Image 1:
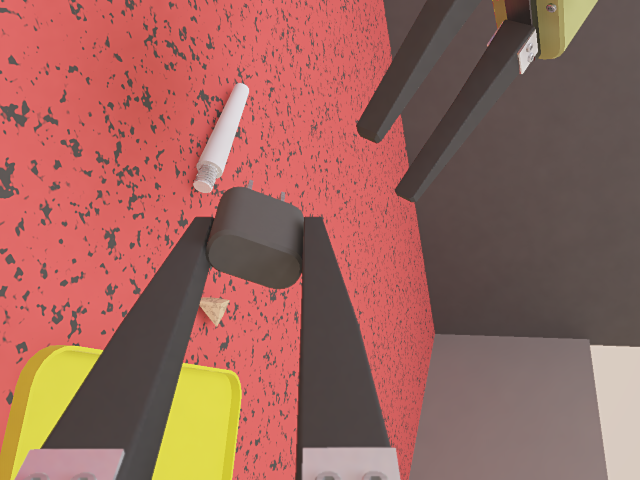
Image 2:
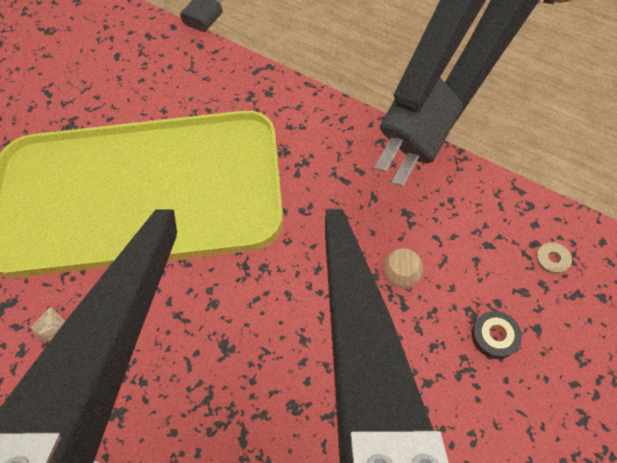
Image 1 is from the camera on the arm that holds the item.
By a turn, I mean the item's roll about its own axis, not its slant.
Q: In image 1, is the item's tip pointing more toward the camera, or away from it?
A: Away
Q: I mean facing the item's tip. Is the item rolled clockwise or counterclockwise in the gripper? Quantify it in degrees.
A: Counterclockwise, 23°
